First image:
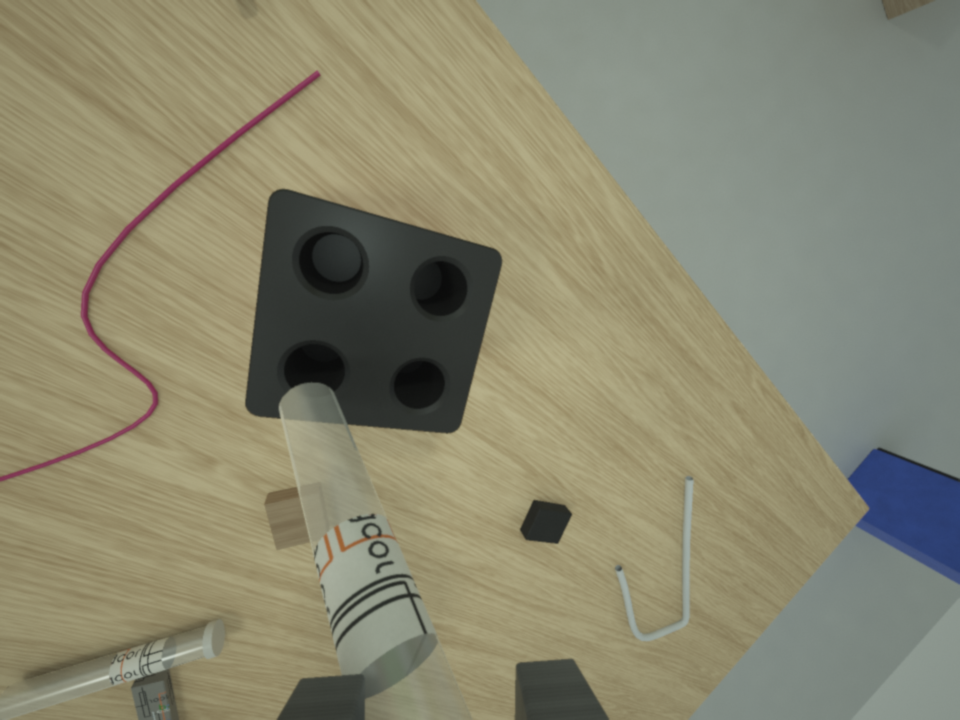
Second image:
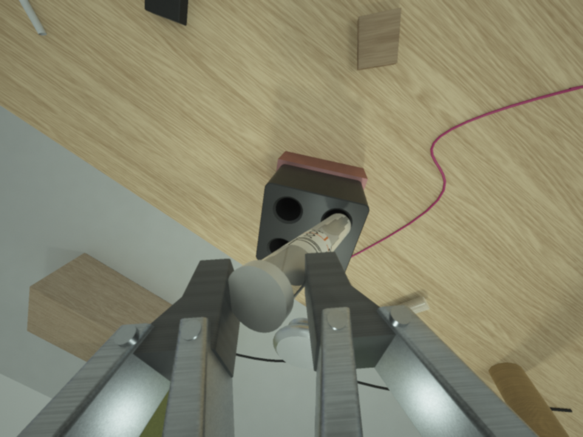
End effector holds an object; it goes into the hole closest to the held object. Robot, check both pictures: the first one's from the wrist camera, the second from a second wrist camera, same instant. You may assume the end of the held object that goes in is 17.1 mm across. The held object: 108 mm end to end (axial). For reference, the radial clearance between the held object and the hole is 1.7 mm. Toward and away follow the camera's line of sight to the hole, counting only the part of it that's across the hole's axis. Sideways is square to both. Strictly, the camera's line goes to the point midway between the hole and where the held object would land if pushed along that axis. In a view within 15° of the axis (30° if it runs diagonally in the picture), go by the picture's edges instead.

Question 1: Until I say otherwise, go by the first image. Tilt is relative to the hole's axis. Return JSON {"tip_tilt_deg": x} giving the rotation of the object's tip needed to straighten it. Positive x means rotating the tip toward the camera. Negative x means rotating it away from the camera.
{"tip_tilt_deg": -11}
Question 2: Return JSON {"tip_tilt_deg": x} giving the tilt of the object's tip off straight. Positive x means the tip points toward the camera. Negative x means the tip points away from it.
{"tip_tilt_deg": 11}
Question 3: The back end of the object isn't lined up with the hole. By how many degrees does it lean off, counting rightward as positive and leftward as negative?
+19°
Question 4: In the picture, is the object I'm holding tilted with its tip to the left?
Yes
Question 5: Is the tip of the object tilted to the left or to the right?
The tip is tilted to the left.
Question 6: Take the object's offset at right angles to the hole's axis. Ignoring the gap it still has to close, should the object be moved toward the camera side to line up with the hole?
Yes
